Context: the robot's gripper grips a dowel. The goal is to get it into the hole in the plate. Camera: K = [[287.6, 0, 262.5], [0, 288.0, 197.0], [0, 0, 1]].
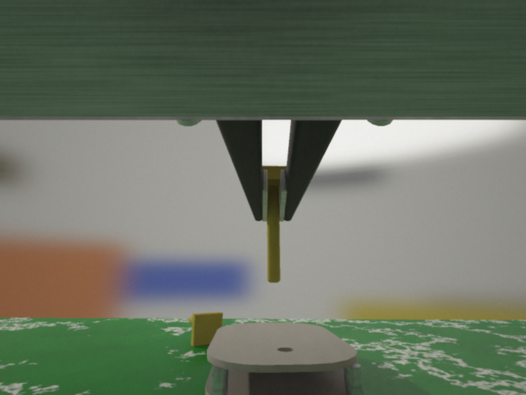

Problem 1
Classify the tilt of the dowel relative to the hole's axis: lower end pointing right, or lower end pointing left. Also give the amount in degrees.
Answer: 0°
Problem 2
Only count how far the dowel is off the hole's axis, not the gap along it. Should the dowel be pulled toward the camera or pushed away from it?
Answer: pushed
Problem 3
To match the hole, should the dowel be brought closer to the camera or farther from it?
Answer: Farther
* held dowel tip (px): (273,282)
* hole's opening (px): (285,349)
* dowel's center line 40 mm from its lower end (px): (272,173)
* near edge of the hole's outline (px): (285,351)
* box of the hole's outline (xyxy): [276, 347, 294, 351]
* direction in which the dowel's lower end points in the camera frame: [0.00, 0.97, -0.26]
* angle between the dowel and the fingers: 69°
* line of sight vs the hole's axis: 77°
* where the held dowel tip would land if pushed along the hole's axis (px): (274,351)
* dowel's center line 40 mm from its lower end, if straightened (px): (272,173)
